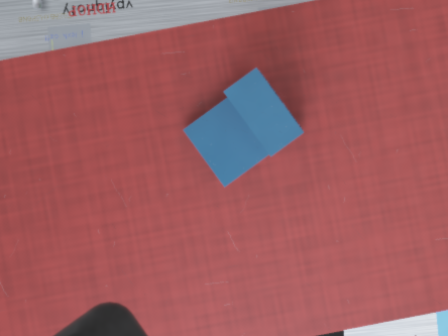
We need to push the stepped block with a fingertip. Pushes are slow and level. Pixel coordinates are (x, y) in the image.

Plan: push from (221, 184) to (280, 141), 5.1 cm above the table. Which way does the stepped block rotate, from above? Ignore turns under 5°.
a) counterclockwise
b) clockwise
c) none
a

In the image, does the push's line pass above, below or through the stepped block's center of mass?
Below it

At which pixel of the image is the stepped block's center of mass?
(256, 119)

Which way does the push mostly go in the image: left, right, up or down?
right
